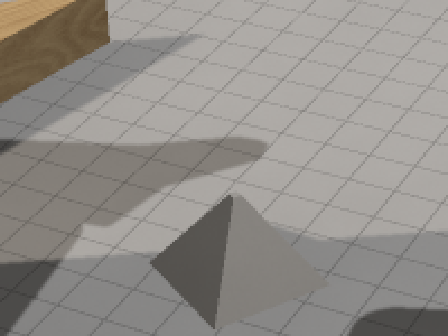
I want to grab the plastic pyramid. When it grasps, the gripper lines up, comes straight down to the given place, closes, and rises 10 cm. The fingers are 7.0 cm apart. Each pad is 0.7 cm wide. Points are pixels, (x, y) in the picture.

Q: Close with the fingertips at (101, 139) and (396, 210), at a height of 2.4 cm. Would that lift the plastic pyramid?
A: No
